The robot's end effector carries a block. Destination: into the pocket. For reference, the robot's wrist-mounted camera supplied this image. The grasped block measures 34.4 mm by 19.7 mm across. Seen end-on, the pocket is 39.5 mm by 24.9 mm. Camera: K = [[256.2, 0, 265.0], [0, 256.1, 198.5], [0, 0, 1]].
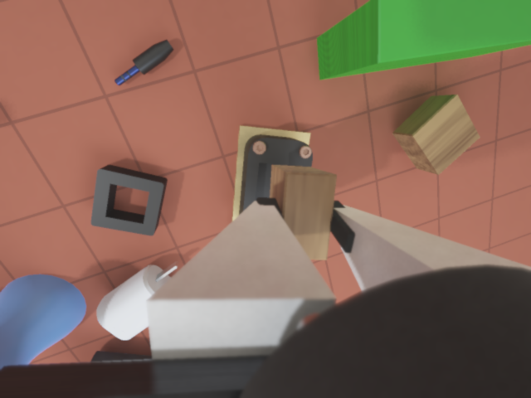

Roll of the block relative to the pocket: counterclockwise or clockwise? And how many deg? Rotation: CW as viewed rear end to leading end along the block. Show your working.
Across its leading end, its midline runs from (285, 229) to (290, 167)
Matched to the pocket, that would run from (284, 229) to (291, 167)
So it's rolled about 2° counterclockwise
Answer: 2 degrees counterclockwise

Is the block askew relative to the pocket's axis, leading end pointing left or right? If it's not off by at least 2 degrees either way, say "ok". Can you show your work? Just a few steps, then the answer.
Leading end at (288, 198)
30 mm back along its center line: (303, 214)
If it were straight, that would be at (307, 222)
The difference has a component of 4.6 px left
At about 2.34 px/mm, that's 4.6 / 2.34 = 2.0 mm
Its rear end leans asin(2.0 / 30) = 4° that way, so its leading end points right
Answer: Right

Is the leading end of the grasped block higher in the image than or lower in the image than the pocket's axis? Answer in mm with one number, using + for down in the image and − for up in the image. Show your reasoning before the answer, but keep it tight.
Leading end at (288, 198), pocket at (276, 198)
Gap along the axis ≈ 15.1 mm
Pushed straight in, it lands at (281, 190)
Its miss has a component of 7.4 px up in the image
Scale that way ≈ 1.65 px/mm
Offset = 7.4 / 1.65 = 4.5 mm
Answer: -4.5

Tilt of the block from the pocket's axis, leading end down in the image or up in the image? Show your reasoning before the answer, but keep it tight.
Leading end at (288, 198)
30 mm back along its center line: (303, 214)
If it were straight, that would be at (307, 222)
The difference has a component of 8.4 px up in the image
At about 2.25 px/mm, that's 8.4 / 2.25 = 3.7 mm
Its rear end leans asin(3.7 / 30) = 7° that way, so its leading end points down in the image
Answer: Down

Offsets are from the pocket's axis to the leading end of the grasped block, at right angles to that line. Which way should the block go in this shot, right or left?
It should go left.

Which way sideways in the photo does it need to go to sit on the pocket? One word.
left
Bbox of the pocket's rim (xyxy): [252, 162, 302, 229]
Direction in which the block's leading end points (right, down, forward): [-0.12, -0.21, 0.97]
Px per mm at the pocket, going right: 1.7
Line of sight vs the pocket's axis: 23 degrees
